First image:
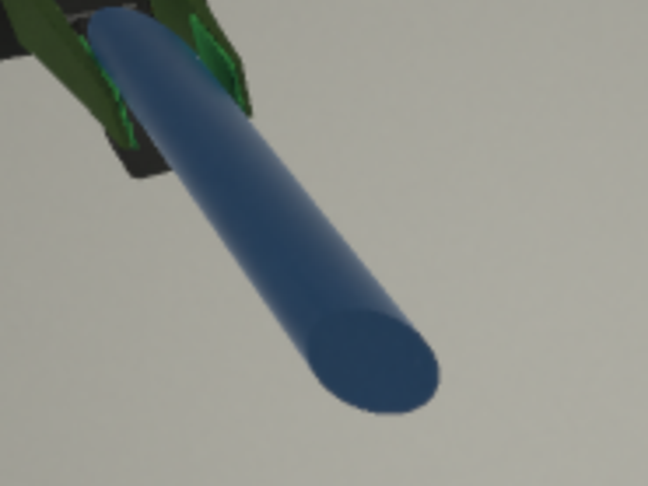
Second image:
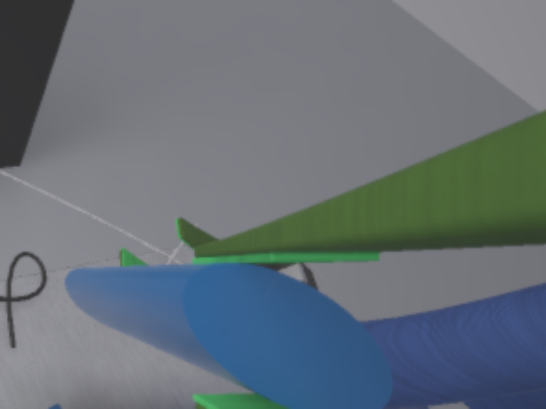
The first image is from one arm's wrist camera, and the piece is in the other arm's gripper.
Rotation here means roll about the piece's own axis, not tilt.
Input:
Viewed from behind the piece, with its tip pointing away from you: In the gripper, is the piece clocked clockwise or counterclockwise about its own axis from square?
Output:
clockwise

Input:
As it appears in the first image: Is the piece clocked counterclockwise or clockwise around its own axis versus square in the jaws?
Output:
counterclockwise

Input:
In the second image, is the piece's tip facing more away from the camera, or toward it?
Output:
away

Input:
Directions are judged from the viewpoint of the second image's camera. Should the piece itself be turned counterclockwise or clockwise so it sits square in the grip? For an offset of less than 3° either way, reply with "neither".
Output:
counterclockwise

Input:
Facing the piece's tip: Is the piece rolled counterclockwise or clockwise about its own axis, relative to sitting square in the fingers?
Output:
counterclockwise
